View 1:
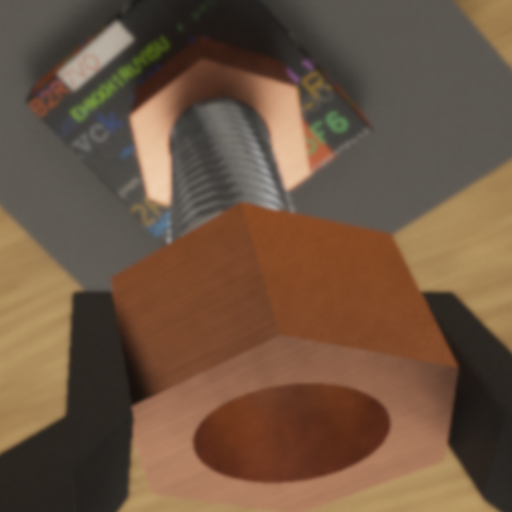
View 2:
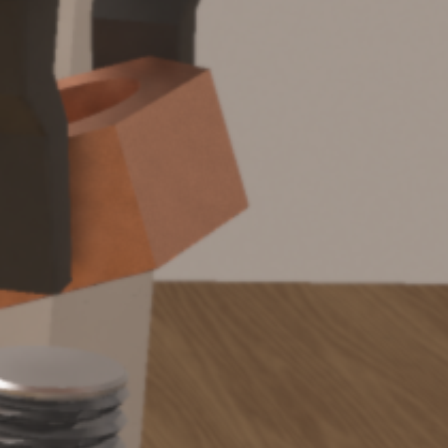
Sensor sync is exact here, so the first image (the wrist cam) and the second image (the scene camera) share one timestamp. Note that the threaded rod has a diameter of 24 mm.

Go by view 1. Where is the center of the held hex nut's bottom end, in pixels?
(253, 302)
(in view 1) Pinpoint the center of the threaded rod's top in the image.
(237, 272)
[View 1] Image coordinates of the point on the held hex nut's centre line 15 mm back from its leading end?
(279, 397)
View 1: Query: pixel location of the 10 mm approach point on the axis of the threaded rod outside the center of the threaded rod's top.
(242, 306)
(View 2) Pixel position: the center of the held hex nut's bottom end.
(96, 246)
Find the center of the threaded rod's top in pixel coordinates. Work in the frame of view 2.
(47, 366)
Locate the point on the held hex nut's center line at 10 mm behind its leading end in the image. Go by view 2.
(77, 179)
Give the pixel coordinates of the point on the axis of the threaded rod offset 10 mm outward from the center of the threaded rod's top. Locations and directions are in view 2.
(52, 295)
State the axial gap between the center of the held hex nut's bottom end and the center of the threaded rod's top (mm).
17.8 mm
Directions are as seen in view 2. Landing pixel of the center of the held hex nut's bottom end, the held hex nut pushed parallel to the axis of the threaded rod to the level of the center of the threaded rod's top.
(87, 372)
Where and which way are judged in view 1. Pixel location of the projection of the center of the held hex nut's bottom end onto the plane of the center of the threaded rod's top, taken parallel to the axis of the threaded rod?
(242, 241)
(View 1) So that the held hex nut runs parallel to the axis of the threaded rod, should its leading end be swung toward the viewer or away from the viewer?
Away
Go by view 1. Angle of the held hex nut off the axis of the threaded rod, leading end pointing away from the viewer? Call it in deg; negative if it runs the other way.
-20
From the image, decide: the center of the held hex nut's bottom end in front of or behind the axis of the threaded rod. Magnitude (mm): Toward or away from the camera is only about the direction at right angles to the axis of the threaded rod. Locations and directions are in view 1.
In front, 5.9 mm
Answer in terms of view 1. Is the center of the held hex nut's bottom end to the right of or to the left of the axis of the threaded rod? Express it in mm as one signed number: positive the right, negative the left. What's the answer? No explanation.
1.6
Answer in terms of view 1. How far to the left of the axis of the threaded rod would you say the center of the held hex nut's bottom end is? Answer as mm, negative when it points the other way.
-1.6
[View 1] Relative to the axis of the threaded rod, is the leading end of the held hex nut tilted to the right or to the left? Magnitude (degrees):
Left, 5 deg
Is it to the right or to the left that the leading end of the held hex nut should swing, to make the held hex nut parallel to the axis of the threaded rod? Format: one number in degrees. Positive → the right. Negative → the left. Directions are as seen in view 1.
5
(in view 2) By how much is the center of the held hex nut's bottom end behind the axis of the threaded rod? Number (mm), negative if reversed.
-2.4
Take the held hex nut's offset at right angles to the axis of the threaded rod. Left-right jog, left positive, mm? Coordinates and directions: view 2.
5.6 mm
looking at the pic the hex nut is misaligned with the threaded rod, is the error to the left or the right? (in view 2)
to the right
